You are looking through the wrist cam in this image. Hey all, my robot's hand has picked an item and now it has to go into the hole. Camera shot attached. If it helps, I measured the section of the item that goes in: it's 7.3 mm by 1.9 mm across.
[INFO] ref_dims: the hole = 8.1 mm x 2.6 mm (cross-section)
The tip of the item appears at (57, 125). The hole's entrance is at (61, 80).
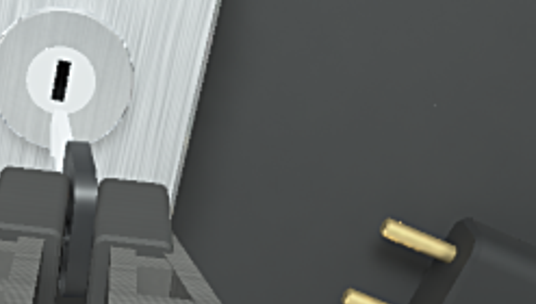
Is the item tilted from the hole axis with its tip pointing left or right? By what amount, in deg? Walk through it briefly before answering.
Tip at (57, 125)
30 mm back along its center line: (71, 198)
If it were straight, that would be at (44, 184)
The difference has a component of 26.2 px right
At about 7.12 px/mm, that's 26.2 / 7.12 = 3.7 mm
Its tail end leans asin(3.7 / 30) = 7° that way, so its tip points left
Answer: Left, 7°

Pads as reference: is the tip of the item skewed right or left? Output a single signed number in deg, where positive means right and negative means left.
-8

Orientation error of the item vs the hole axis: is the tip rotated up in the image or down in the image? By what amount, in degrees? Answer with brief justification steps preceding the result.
Tip at (57, 125)
30 mm back along its center line: (71, 198)
If it were straight, that would be at (44, 184)
The difference has a component of 14.9 px down in the image
At about 6.73 px/mm, that's 14.9 / 6.73 = 2.2 mm
Its tail end leans asin(2.2 / 30) = 4° that way, so its tip points up in the image
Answer: Up, 4°

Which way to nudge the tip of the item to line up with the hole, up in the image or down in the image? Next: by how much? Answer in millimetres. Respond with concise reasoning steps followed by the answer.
Tip at (57, 125), hole at (61, 80)
Gap along the axis ≈ 36.4 mm
Pushed straight in, it lands at (68, 72)
Its miss has a component of 8.6 px up in the image
Scale that way ≈ 5.1 px/mm
Offset = 8.6 / 5.1 = 1.7 mm
Answer: Down, 1.7 mm

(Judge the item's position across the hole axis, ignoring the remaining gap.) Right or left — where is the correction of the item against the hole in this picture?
Left

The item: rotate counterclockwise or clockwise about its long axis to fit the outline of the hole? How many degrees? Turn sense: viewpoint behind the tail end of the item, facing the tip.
Clockwise, 5°
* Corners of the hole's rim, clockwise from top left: (58, 59), (71, 61), (63, 102), (50, 99)
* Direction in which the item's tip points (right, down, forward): [-0.12, -0.41, 0.90]
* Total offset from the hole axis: 2.2 mm
